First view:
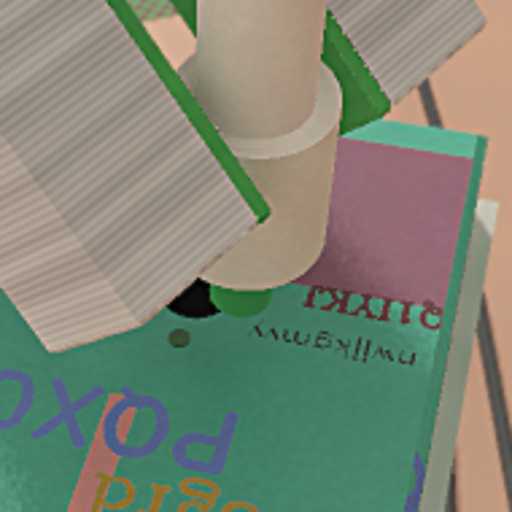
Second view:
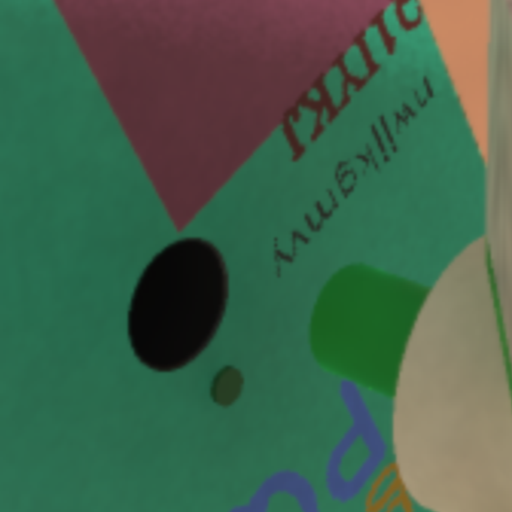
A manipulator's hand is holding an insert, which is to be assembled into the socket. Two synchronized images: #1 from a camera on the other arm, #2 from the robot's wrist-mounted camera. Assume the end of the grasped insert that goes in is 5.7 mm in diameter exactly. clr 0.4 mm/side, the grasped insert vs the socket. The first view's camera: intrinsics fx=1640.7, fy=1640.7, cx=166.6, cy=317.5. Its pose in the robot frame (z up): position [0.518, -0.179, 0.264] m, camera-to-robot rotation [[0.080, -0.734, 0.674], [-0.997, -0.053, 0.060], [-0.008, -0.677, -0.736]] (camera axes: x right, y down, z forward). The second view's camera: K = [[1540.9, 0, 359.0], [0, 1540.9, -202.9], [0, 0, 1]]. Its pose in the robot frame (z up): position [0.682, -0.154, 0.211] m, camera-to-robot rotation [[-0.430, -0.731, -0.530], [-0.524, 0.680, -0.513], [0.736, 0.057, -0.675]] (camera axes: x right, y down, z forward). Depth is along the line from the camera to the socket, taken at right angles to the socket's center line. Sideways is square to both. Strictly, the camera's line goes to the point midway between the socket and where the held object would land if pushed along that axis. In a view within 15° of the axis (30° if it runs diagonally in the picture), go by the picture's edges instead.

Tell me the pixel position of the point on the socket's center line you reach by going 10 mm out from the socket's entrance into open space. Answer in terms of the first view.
[196, 214]
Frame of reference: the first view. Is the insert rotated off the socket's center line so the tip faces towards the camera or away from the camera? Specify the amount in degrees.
Away, 4 degrees
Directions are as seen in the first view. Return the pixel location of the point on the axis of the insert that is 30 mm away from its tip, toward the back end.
[259, 38]
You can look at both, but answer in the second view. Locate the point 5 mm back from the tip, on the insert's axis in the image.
[418, 345]
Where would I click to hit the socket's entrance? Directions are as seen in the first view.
[195, 291]
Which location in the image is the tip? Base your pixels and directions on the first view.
[241, 293]
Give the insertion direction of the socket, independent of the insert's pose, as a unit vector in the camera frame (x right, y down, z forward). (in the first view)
[0.01, 0.68, 0.74]
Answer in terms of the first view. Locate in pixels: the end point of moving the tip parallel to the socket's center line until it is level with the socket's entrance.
[239, 334]
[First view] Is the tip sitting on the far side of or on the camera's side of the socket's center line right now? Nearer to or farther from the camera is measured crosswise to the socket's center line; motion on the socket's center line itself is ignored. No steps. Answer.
Camera's side
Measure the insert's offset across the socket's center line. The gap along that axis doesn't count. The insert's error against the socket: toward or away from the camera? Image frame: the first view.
Toward
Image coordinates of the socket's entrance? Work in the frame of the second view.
[179, 304]
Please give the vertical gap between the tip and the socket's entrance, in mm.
5.4 mm
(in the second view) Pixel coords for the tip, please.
[343, 315]
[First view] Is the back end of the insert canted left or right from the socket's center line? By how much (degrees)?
Right, 1 degree
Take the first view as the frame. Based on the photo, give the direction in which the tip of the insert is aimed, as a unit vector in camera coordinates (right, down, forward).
[-0.01, 0.63, 0.78]
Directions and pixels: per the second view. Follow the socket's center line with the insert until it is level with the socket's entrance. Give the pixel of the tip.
[271, 287]
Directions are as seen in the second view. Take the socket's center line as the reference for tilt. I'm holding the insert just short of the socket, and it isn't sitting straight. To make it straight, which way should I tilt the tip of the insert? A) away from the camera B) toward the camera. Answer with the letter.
A
